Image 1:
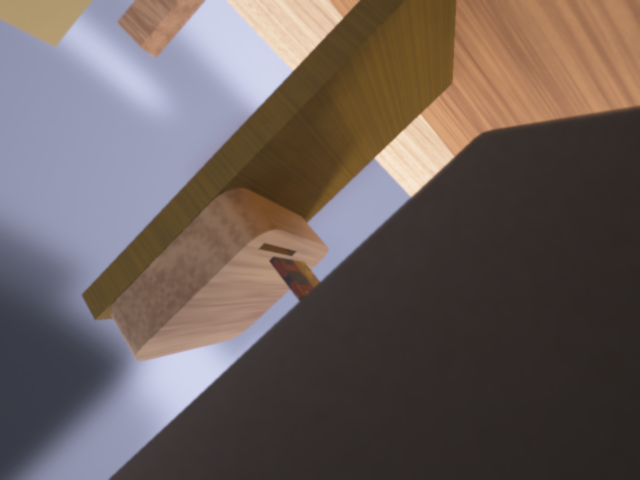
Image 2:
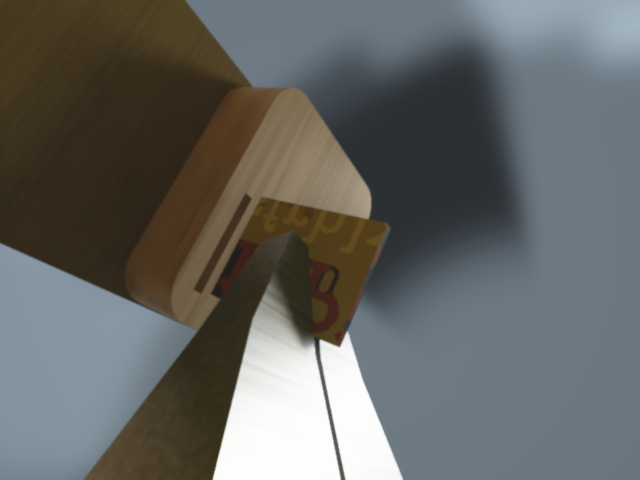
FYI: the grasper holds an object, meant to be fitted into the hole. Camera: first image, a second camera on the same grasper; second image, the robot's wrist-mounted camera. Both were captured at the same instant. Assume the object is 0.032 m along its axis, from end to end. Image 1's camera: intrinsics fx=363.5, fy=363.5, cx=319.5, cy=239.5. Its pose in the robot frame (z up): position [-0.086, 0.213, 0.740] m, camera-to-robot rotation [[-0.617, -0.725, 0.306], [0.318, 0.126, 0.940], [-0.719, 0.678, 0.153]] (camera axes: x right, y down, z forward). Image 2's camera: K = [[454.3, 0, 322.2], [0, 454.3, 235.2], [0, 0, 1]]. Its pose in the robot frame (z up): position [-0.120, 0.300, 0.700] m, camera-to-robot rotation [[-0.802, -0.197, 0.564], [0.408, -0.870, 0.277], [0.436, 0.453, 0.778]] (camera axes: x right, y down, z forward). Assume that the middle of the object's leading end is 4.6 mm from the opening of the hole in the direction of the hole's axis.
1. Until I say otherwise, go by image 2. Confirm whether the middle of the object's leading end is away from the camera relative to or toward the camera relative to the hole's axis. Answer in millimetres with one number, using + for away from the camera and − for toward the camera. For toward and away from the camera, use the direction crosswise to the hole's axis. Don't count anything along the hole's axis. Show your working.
Image 2: leading end at [238, 245], hole at [223, 242]
Image 1: leading end at [288, 261], hole at [279, 250]
Let g be the gap along the axis, d the offset away from image 2's camera, and s the offset downward in image 2
s ≈ -0.2 mm
In image 2 it looks 3.3 mm out along the axis: 0.7 g + 0.72 d = 3.3
In image 1 it looks 0.0 mm across the axis (right is positive): -0.87 d - 0.5 s = 0.0
Solving: g = 4.6 mm, d = 0.1 mm
=> 0.1
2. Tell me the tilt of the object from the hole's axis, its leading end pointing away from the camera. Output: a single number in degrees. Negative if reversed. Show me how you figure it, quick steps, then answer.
If it were straight, the object would be seen about 46° from end-on
It's seen about 47° from end-on
Its back end leans 47 - 46 = 1° away from the camera, so its leading end points toward the camera
=> -1
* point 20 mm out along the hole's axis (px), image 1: [318, 299]
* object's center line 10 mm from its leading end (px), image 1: [307, 285]
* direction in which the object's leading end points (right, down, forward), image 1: [-0.61, -0.73, 0.30]
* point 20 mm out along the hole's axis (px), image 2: [292, 262]
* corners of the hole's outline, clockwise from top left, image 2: [245, 192], [252, 198], [201, 294], [193, 289]
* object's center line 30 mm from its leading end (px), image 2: [355, 280]
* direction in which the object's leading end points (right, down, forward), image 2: [-0.81, -0.20, 0.55]
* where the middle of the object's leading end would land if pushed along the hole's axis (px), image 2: [224, 241]
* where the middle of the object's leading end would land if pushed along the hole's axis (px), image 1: [279, 250]
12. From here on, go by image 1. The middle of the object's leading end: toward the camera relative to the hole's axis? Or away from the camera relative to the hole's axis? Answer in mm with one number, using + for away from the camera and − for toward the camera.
0.2
